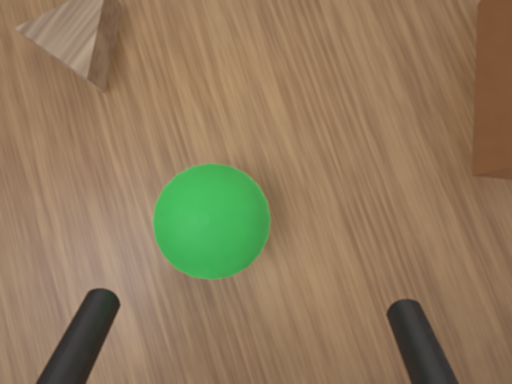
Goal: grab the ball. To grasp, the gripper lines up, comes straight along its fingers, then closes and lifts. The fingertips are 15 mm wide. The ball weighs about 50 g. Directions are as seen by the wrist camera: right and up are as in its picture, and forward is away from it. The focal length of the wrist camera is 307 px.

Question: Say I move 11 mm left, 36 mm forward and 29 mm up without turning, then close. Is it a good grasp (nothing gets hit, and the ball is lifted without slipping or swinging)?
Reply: Yes

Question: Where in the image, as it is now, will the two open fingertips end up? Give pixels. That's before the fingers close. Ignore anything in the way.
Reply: (129, 219) and (336, 226)
